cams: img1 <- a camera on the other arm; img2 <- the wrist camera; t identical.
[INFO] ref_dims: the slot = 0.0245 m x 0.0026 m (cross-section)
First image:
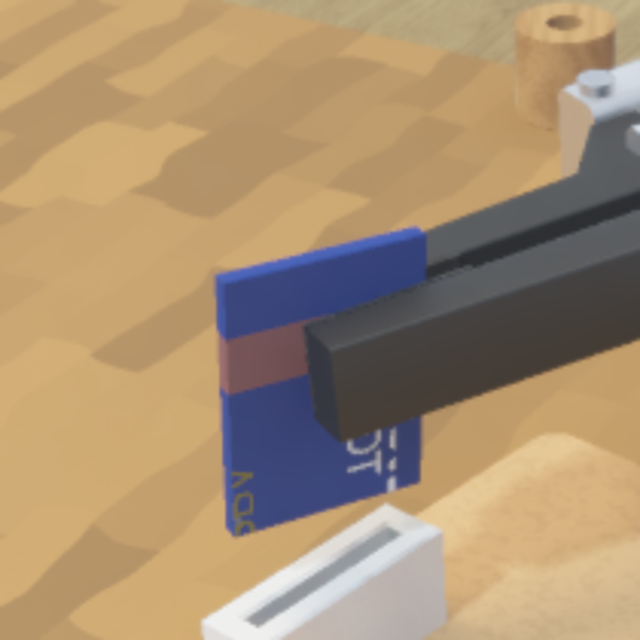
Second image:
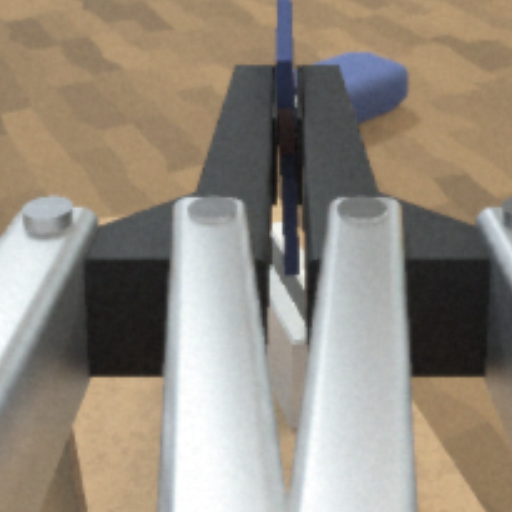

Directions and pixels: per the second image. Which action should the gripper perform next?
Tilt the held SD card's top 3° to the right and 3° further from the camera, pivoting on its leading end. Roll it 18° anticlockwise, as seen from its top. Shift the held SD card 0.9 mm further from the camera. Then push it straight in.
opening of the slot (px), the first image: x=324, y=572
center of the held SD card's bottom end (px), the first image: x=325, y=506
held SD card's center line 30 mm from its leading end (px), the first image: x=322, y=270
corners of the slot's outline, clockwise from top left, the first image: x=242, y=616, x=387, y=522, x=403, y=530, x=258, y=624
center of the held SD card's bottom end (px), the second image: x=291, y=227
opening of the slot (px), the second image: x=288, y=275
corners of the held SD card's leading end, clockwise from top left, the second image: x=284, y=185, x=298, y=185, x=299, y=276, x=284, y=276
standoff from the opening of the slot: 8.5 mm
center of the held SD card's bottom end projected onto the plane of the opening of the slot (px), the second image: x=290, y=278
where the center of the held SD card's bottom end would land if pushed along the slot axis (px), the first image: x=330, y=568
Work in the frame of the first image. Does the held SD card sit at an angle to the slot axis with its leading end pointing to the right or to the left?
left
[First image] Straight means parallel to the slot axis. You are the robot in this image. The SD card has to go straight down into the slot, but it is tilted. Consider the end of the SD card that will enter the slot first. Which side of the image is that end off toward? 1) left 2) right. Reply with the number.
1
